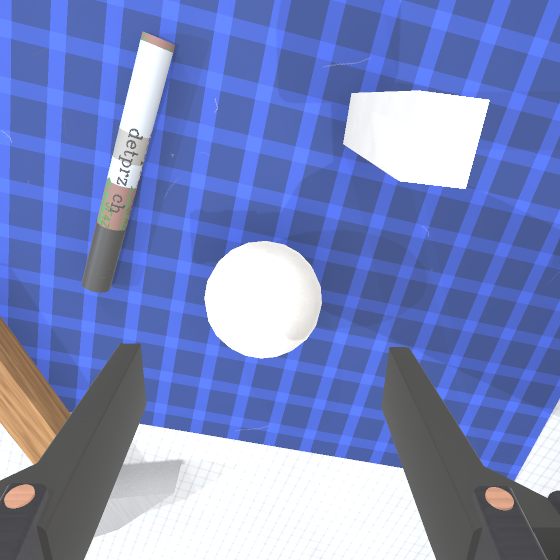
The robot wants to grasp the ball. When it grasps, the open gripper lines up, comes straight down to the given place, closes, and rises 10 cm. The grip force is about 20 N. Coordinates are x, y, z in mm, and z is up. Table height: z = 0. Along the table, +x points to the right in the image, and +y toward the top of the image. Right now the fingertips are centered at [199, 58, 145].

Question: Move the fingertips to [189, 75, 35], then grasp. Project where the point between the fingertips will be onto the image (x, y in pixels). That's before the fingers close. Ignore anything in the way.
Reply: [247, 225]

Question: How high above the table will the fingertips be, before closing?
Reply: 35 mm

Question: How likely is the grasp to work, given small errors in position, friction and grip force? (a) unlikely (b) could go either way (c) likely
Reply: a

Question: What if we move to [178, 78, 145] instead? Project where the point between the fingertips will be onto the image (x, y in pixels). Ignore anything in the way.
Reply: [192, 318]

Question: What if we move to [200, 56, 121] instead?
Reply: [270, 344]
